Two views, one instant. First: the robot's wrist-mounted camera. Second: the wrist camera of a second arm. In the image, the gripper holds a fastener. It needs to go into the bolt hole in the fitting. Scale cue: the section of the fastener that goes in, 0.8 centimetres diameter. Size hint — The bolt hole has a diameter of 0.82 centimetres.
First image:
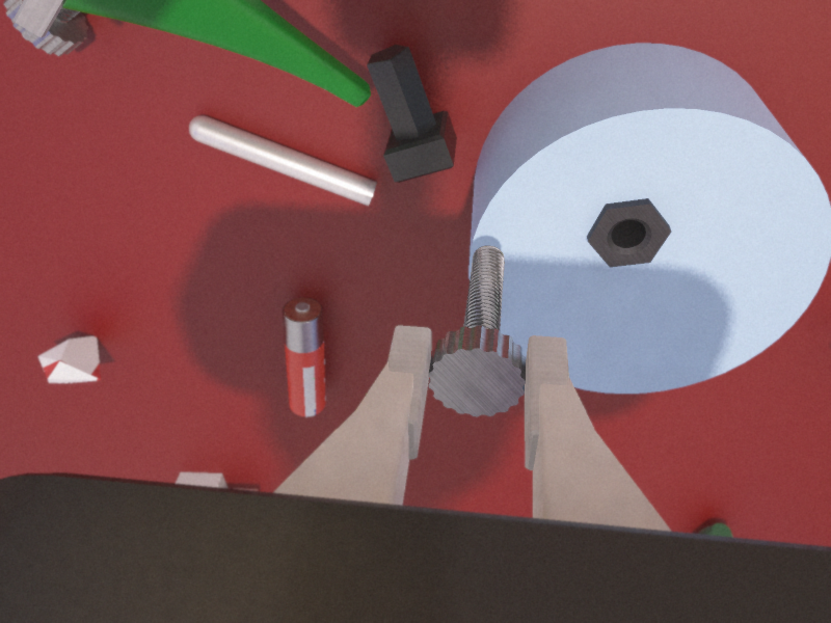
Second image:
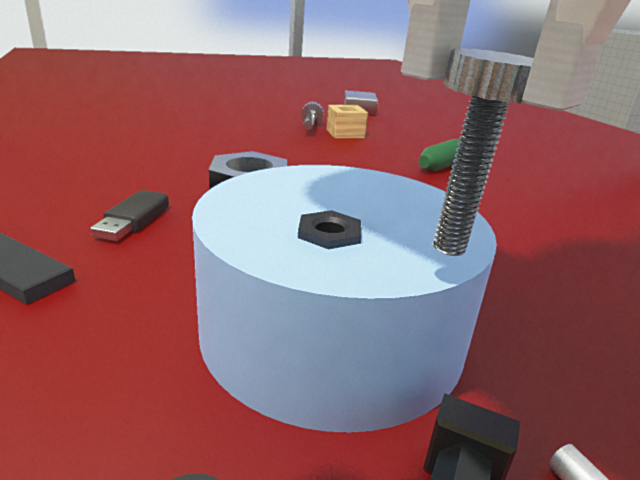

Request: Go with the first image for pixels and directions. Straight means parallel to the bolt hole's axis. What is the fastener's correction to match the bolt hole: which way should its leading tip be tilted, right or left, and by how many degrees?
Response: Left, 2 degrees
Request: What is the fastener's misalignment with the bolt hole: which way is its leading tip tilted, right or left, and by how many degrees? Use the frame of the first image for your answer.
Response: Right, 2 degrees
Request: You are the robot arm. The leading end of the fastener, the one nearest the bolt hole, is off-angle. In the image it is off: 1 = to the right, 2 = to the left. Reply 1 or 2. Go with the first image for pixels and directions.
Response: 1
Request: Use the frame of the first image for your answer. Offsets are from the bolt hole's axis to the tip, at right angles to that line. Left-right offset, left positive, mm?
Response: 34.0 mm
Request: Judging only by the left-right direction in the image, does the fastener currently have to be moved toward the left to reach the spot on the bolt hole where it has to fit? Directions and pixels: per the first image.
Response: No
